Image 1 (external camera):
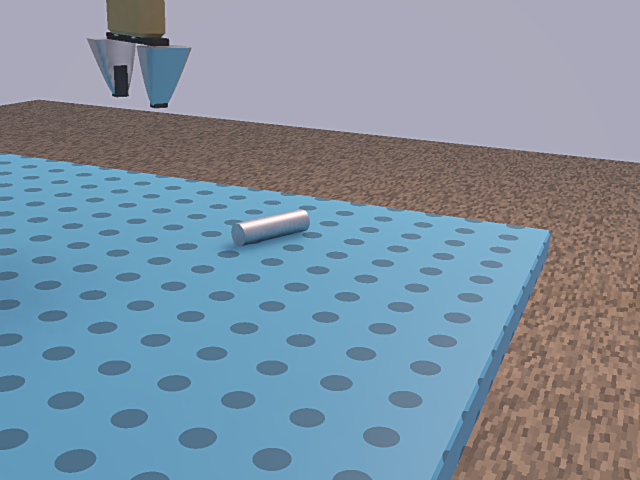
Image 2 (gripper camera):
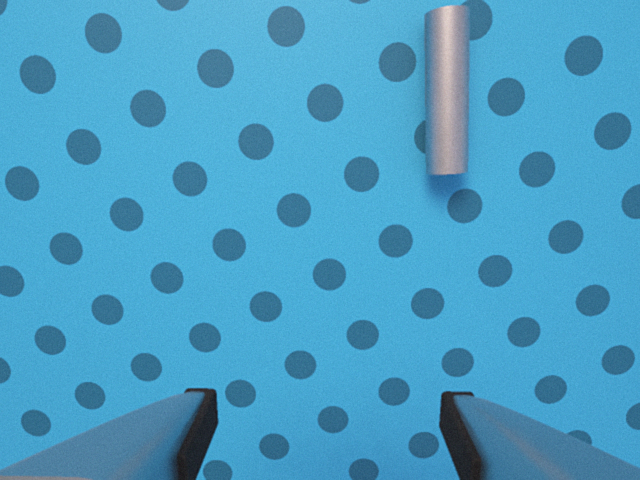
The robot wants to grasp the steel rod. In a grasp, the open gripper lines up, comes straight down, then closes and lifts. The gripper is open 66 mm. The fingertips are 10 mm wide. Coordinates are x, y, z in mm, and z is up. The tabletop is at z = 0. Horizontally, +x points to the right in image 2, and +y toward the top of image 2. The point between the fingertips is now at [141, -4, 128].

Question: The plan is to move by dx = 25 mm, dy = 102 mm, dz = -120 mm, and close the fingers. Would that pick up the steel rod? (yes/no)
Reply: no
